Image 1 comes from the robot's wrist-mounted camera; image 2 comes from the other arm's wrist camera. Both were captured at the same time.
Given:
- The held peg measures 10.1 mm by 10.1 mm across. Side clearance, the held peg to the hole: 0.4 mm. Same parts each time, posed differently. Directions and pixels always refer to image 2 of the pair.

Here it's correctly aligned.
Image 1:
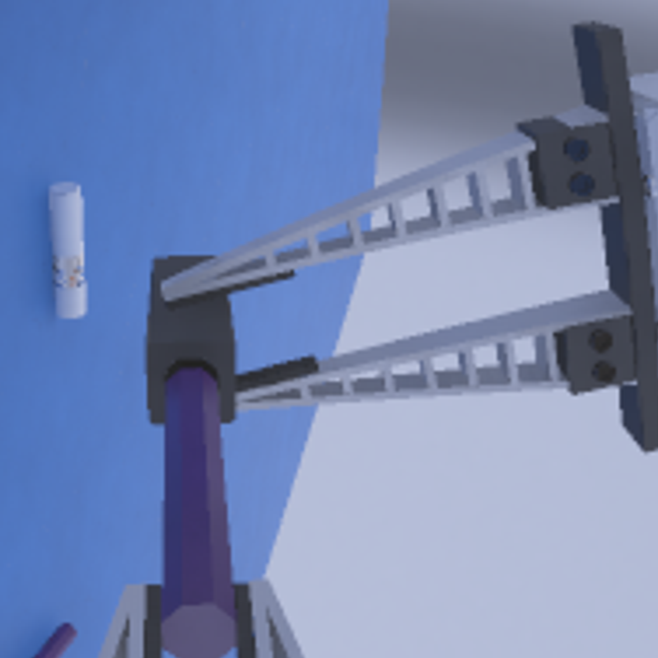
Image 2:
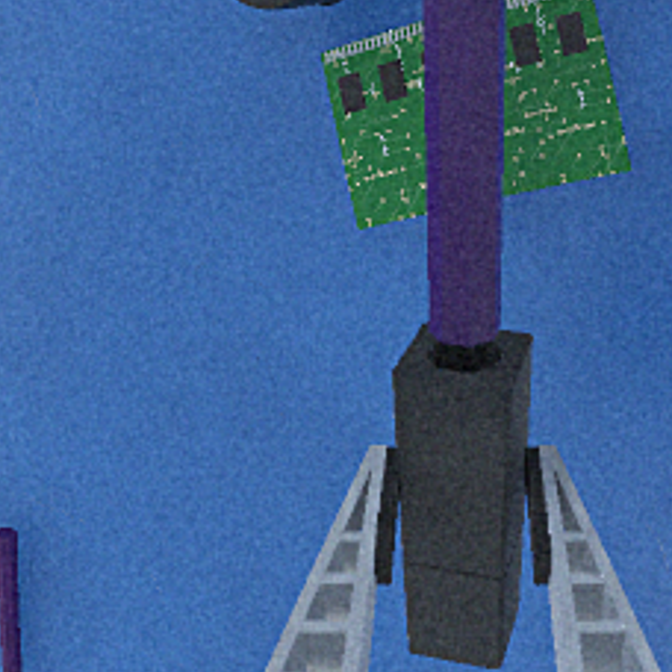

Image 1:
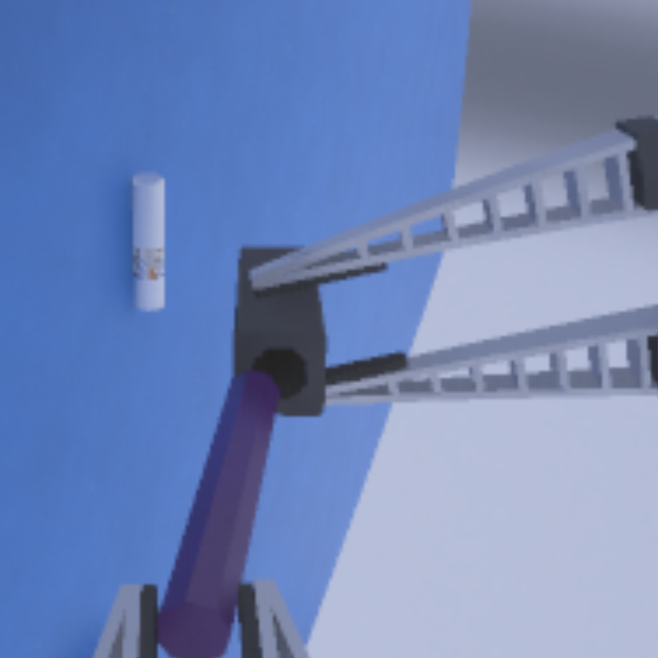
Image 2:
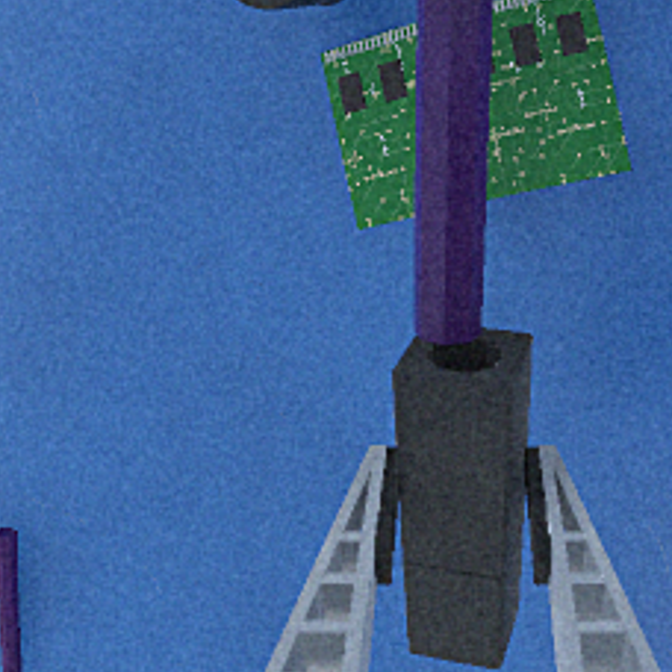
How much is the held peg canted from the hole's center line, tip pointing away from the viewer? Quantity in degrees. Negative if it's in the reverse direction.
-5
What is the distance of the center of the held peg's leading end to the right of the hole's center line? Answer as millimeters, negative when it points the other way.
-2.7
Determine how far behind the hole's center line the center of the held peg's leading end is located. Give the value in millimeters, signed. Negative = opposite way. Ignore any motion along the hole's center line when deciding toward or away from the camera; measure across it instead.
6.1
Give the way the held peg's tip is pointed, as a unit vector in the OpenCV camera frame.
[-0.03, 0.87, 0.49]

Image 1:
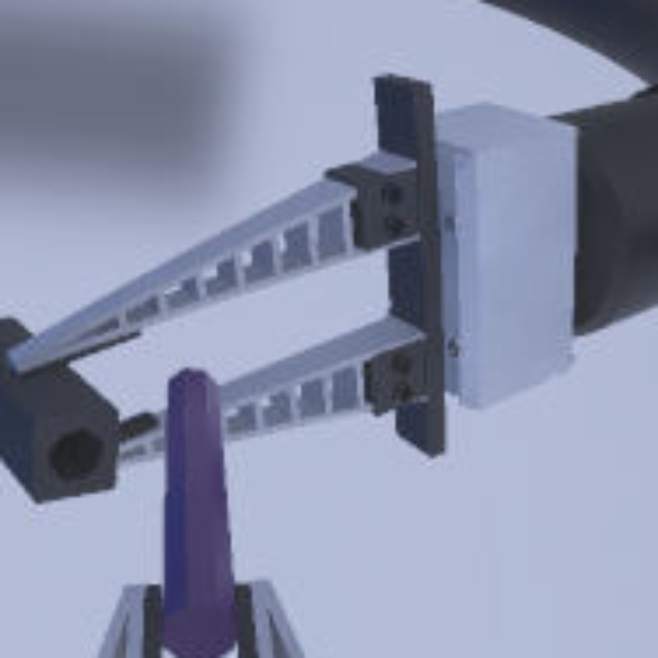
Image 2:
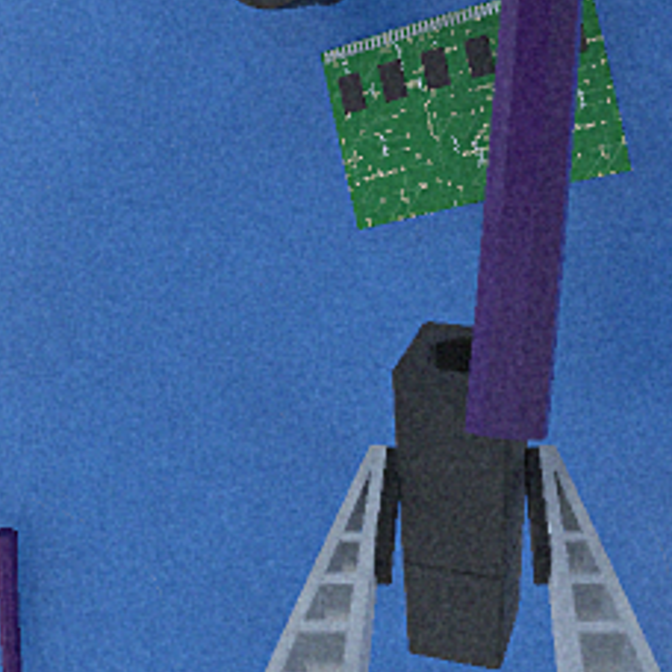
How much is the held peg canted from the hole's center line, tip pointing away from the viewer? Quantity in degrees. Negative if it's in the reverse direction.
-27
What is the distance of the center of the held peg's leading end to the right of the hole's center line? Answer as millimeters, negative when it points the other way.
6.0
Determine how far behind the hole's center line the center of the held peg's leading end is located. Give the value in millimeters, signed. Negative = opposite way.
-25.8
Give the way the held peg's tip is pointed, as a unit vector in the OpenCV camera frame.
[-0.08, 0.99, 0.12]

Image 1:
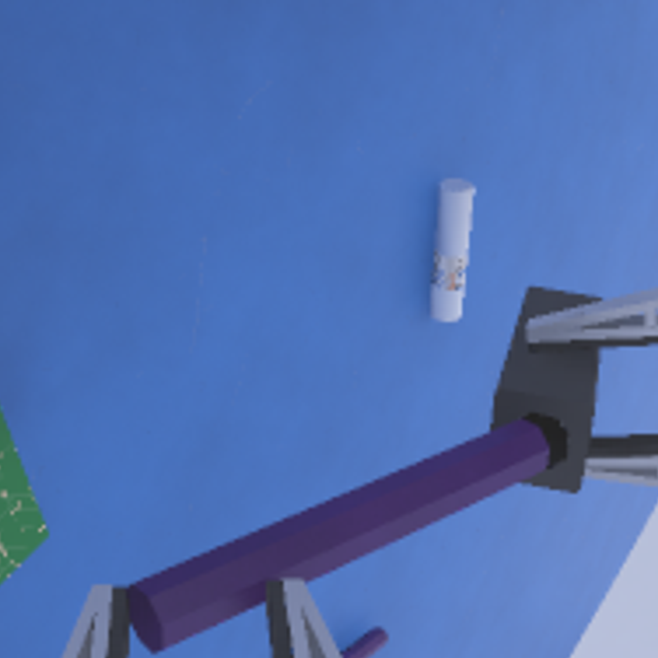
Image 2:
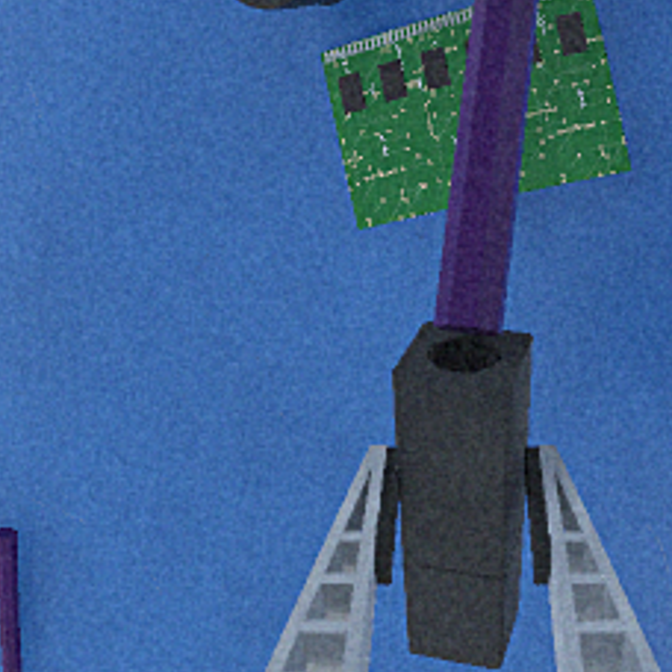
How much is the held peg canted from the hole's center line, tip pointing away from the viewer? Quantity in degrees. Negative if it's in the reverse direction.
-34
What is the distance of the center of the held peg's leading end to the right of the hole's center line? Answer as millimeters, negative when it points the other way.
0.5
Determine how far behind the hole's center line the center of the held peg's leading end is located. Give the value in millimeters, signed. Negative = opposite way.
1.9
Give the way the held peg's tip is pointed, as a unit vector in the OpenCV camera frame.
[-0.12, 0.99, 0.01]

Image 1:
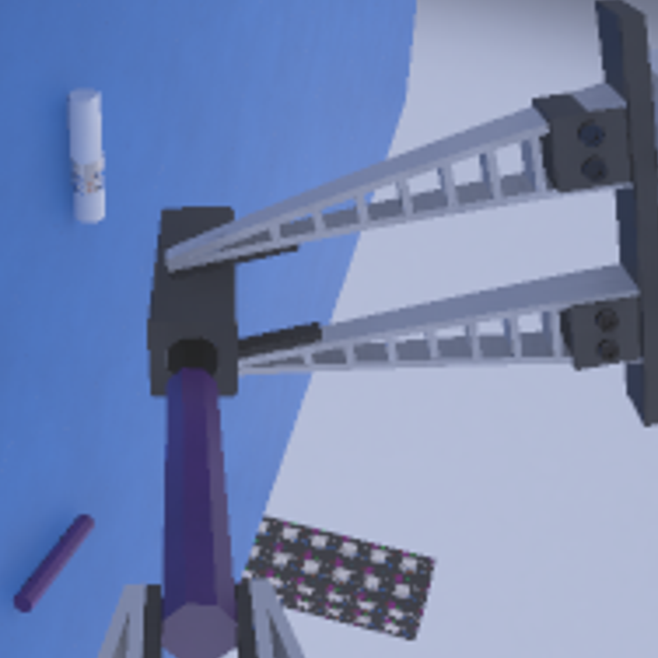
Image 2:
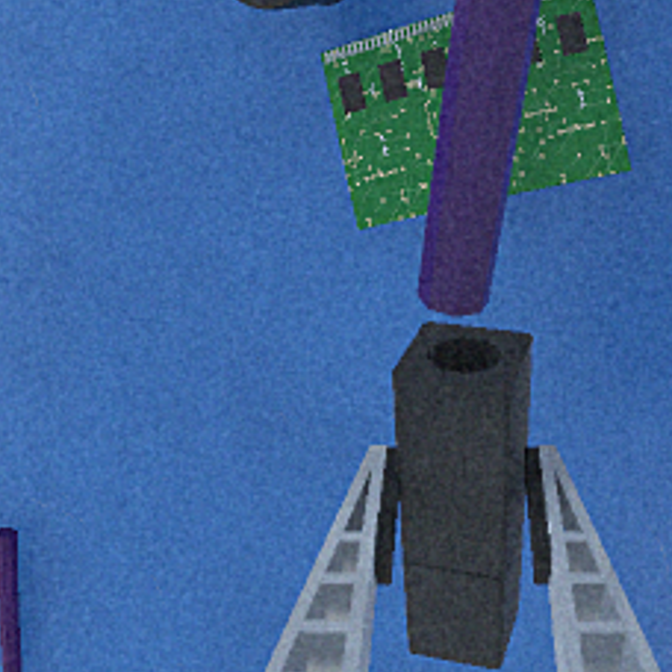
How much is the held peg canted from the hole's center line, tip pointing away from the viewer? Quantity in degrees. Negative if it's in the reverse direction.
4
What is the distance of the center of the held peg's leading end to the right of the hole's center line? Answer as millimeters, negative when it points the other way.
-1.8
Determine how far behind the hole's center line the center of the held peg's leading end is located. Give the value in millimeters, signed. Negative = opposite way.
0.5
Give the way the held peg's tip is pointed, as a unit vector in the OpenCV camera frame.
[-0.13, 0.77, 0.62]
